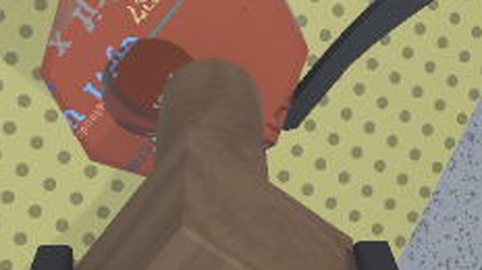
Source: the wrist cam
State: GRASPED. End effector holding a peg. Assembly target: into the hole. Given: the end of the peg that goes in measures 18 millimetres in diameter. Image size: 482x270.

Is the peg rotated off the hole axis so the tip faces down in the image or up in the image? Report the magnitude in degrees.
7° up
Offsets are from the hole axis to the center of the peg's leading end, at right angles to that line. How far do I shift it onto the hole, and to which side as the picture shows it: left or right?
11.0 mm to the left
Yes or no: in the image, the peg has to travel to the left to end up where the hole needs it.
Yes
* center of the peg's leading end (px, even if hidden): [210, 103]
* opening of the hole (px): [151, 88]
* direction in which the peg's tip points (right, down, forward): [-0.01, -0.43, 0.90]
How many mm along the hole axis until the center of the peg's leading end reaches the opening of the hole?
Can't tell exactly when looking along the axis: roughly 0 to 22 mm. A side view would settle it.
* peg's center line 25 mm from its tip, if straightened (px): [211, 144]
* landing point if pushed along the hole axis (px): [210, 91]
